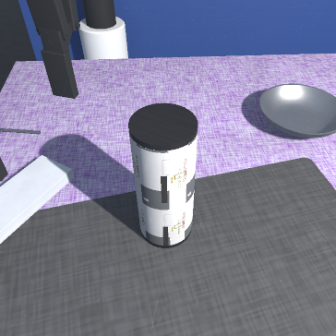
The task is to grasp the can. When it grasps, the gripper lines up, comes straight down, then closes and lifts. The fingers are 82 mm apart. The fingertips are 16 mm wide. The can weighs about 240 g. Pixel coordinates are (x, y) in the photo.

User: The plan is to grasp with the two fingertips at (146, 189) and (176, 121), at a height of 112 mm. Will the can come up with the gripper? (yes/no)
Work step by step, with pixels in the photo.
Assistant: Way in: clear.
The fingers overlap it by 22 mm from their tips.
Width at the pads: 53 mm
Once gripped, the pads press on it head-on.
Weight: about 240 g
Center of mass: (165, 182), 2 mm horizontally from the middle of where it's gripped
The pads can hold that.
Answer: yes
